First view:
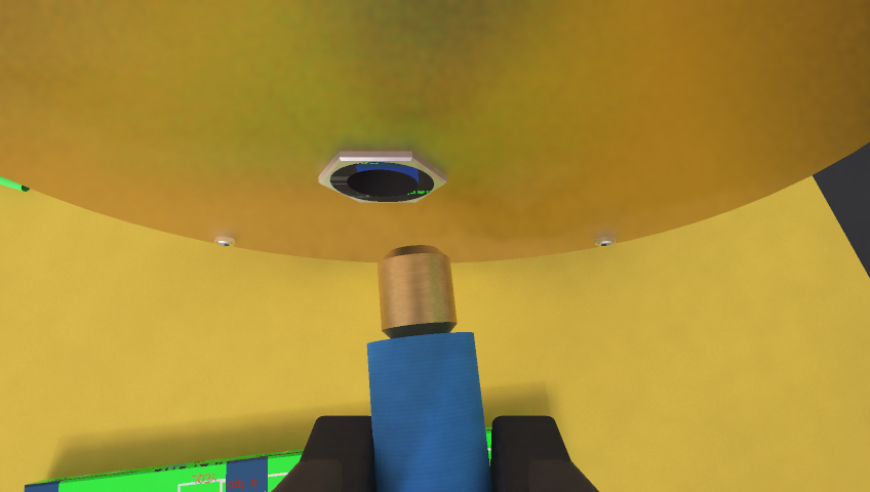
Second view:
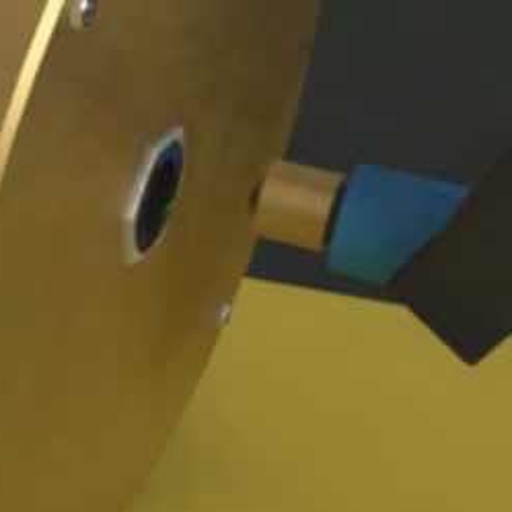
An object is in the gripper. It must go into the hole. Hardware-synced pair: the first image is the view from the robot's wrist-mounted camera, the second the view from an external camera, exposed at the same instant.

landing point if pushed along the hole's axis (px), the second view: x=175, y=171
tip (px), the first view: x=412, y=252
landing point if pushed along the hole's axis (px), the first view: x=413, y=178

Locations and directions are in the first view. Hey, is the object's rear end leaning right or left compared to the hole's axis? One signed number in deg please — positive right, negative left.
6

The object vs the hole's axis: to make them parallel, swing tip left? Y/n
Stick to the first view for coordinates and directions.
no
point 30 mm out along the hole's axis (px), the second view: x=346, y=252

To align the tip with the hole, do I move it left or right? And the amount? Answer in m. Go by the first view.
left, 0.0053 m

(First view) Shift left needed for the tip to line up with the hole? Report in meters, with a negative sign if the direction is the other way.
0.0053
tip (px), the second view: x=254, y=194
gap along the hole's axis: 0.0130 m
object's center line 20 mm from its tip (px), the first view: x=424, y=378
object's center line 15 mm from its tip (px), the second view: x=351, y=218
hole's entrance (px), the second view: x=158, y=197
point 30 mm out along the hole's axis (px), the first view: x=377, y=359

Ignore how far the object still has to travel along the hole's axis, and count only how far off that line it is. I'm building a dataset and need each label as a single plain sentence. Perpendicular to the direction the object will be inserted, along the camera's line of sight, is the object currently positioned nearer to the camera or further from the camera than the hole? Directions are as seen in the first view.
It is positioned nearer to the camera.
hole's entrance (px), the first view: x=382, y=184

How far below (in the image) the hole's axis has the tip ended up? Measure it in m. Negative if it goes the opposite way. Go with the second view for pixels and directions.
-0.0045

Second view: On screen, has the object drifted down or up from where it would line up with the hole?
Up
